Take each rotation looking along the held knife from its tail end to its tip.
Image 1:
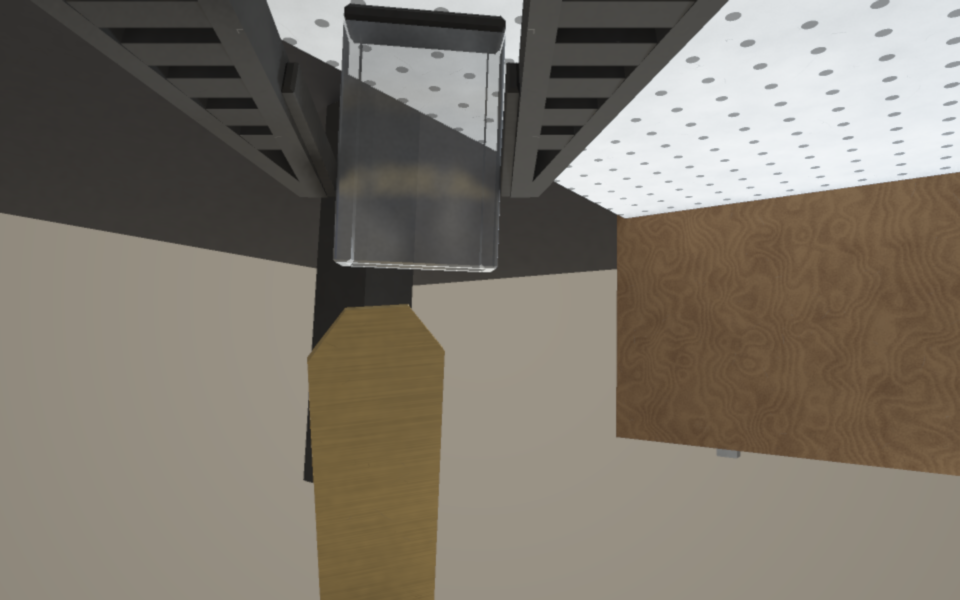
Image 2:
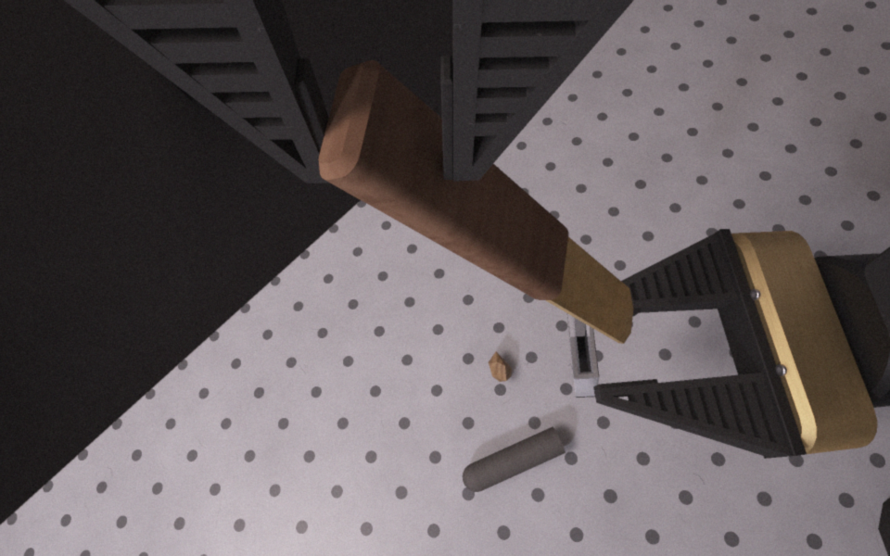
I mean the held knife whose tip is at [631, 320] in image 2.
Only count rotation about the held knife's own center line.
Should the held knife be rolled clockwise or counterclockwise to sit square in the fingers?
Counterclockwise
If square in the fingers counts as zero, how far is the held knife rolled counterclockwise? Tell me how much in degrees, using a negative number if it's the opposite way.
-13
